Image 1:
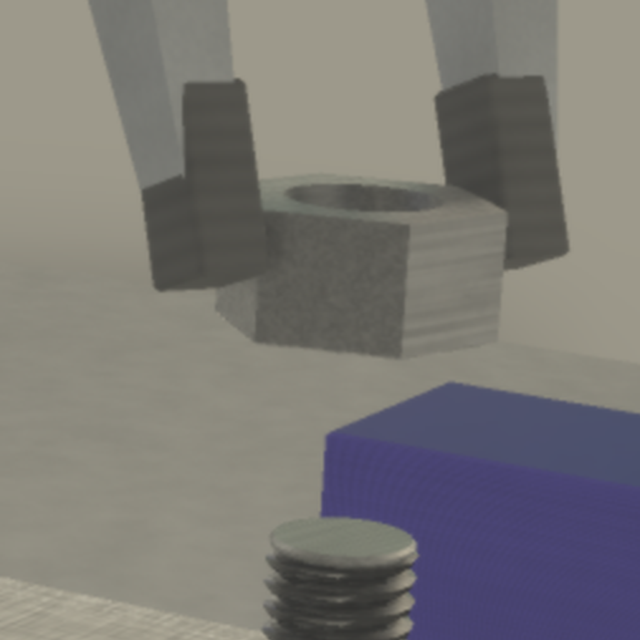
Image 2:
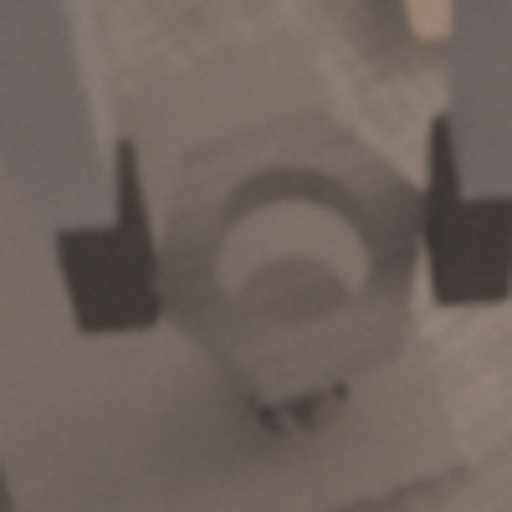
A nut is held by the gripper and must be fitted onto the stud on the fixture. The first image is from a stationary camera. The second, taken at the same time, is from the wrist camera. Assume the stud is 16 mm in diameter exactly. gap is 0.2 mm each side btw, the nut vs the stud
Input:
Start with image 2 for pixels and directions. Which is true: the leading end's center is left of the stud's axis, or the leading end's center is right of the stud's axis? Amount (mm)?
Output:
0.1 mm left
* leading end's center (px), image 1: [355, 328]
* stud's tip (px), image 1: [343, 536]
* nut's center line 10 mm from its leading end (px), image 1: [361, 232]
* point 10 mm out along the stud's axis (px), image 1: [349, 443]
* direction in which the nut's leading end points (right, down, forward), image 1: [-0.07, 0.97, 0.22]
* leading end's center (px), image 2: [292, 274]
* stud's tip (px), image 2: [295, 316]
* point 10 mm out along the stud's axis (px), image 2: [294, 299]
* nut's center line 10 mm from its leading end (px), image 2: [291, 252]
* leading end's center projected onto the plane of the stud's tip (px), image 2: [294, 316]
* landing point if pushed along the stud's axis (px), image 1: [341, 536]
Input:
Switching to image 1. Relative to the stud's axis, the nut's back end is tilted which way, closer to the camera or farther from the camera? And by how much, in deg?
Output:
0.0°
